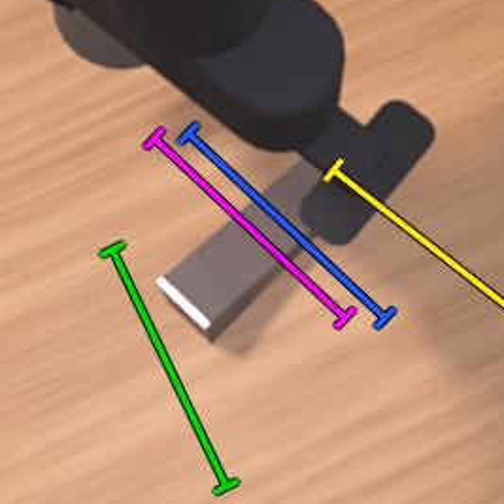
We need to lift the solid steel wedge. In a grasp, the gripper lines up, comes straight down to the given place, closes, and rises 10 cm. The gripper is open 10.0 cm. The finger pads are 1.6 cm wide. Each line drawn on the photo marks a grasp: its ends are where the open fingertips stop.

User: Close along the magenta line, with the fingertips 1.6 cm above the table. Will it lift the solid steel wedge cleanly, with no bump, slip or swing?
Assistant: Yes
